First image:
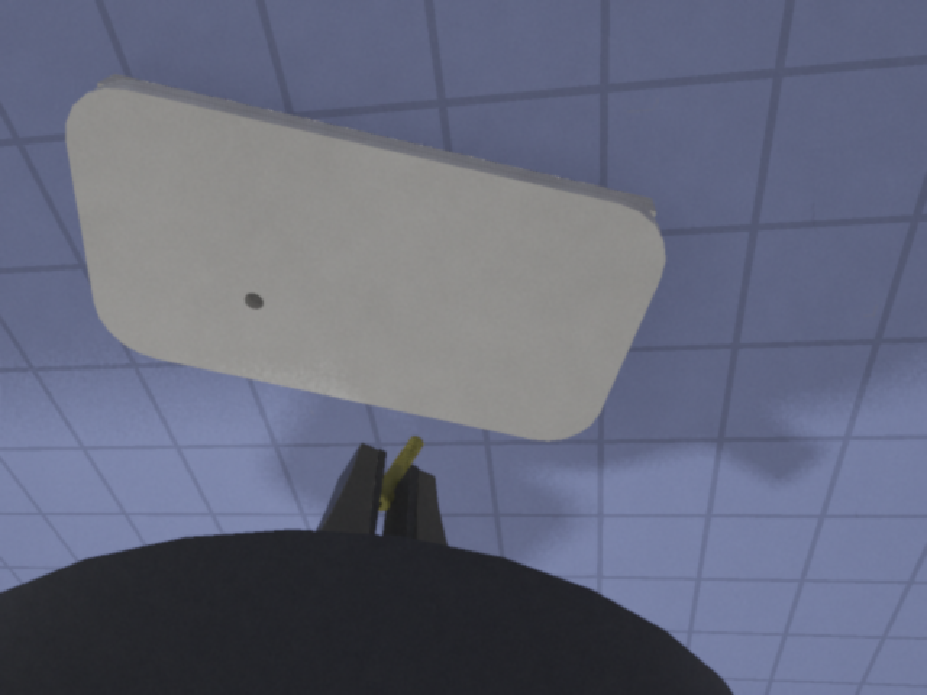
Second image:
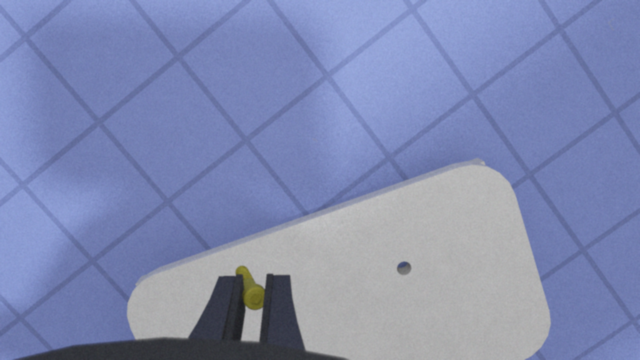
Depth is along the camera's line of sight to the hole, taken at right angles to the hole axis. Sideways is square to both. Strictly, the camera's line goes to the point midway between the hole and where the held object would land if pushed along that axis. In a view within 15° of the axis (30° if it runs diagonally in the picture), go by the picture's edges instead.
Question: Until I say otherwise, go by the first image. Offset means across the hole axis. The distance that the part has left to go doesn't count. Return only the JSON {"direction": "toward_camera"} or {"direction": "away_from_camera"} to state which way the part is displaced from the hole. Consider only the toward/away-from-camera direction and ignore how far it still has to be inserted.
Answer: {"direction": "away_from_camera"}
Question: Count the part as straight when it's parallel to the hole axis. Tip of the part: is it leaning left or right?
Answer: Right.
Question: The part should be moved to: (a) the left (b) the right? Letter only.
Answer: a
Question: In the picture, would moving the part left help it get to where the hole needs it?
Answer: Yes
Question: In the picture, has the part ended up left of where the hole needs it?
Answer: No
